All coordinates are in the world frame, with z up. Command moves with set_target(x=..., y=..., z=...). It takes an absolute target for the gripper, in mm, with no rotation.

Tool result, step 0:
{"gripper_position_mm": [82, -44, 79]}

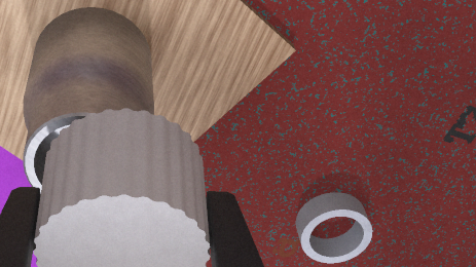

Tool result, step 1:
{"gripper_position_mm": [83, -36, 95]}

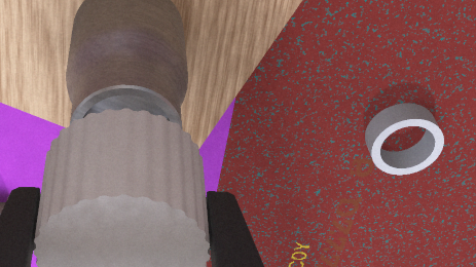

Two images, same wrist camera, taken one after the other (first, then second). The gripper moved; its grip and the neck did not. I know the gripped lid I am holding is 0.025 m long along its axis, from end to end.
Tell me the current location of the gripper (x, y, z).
[83, -36, 95]
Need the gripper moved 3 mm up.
set_target(x=83, y=-36, z=98)
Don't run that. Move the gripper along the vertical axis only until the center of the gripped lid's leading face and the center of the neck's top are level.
set_target(x=83, y=-36, z=69)
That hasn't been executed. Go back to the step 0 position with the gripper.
set_target(x=82, y=-44, z=79)
